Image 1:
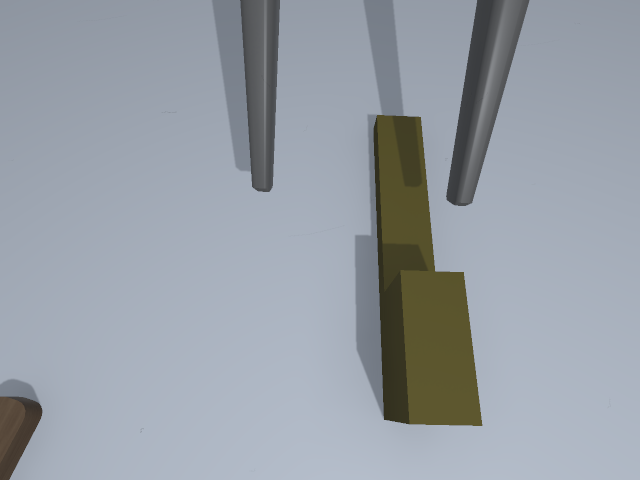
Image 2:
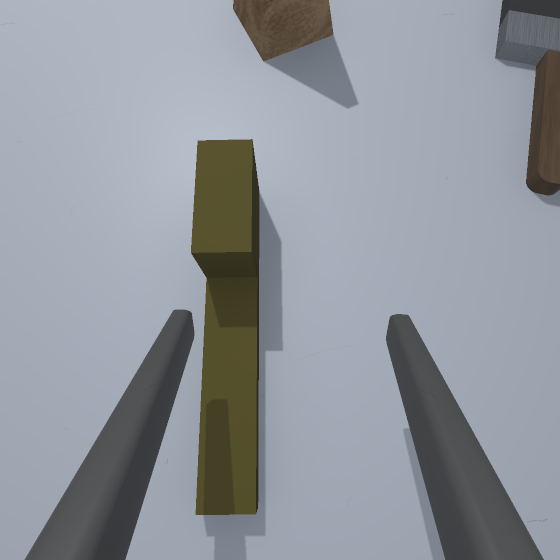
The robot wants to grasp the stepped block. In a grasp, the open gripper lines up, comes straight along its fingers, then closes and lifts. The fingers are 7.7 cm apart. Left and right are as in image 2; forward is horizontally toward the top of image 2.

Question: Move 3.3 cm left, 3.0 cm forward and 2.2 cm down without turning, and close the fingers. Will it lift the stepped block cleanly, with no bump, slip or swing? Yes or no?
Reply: Yes
